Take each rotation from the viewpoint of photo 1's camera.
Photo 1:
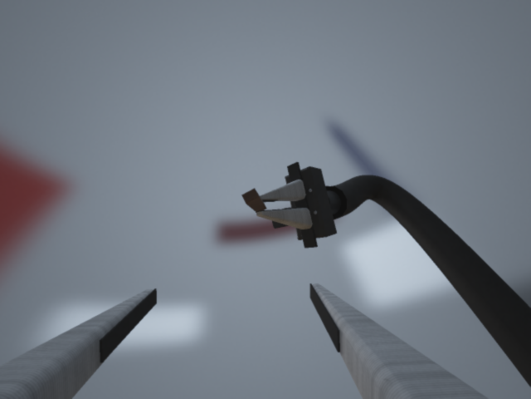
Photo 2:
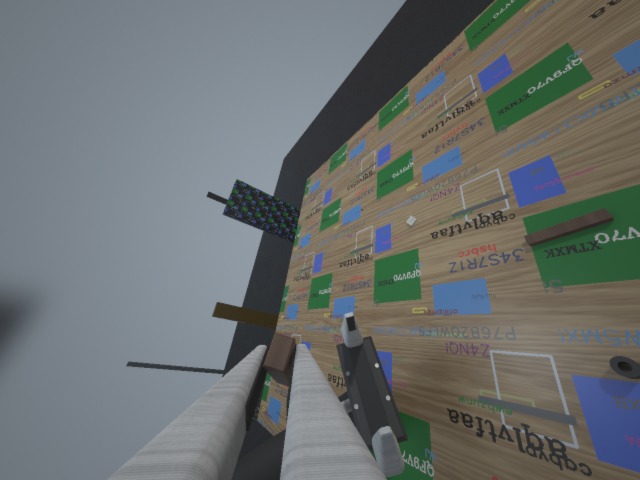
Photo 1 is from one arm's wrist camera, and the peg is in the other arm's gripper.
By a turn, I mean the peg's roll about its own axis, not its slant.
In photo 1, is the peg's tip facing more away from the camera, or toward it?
toward
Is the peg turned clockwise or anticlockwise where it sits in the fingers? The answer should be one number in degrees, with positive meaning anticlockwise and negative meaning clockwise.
17
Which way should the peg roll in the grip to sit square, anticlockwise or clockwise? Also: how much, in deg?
17° clockwise
